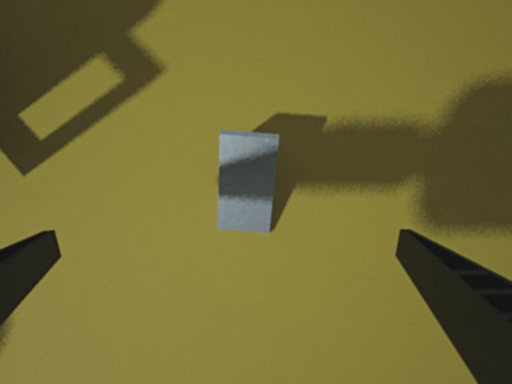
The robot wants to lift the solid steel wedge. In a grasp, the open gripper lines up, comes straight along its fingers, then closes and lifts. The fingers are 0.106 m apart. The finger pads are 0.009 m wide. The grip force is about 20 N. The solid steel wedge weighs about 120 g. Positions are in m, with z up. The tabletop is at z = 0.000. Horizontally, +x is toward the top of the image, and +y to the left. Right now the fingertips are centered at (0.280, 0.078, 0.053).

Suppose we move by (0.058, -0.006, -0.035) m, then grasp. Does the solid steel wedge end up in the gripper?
No
